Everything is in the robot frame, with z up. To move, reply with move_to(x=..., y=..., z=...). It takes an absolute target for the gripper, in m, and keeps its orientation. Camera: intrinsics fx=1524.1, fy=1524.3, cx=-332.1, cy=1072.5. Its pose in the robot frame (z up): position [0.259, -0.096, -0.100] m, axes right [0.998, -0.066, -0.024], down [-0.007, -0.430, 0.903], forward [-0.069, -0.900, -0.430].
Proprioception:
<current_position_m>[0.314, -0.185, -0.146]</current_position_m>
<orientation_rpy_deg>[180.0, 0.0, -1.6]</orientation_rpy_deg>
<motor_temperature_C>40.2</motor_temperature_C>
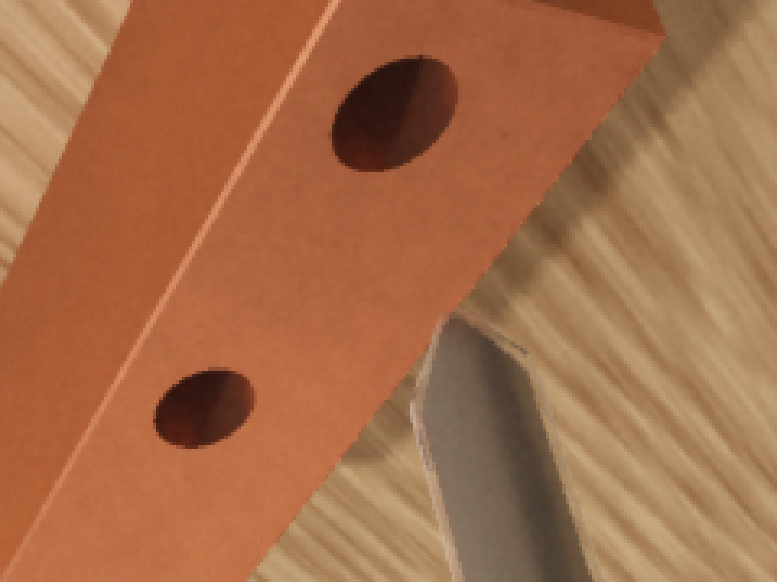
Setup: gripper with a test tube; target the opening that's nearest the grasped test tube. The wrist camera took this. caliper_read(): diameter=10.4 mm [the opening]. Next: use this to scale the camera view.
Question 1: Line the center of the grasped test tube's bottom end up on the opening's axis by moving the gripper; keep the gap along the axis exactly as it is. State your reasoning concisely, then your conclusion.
Now at [0.314, -0.185, -0.146]
Move by [0.000, 0.001, 0.000]
x: 0.314 + 0.000 = 0.314
y: -0.185 + 0.001 = -0.184
z: -0.146 + 0.000 = -0.146
Answer: move_to(x=0.314, y=-0.184, z=-0.146)
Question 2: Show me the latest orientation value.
[180.0, 0.0, -1.6]
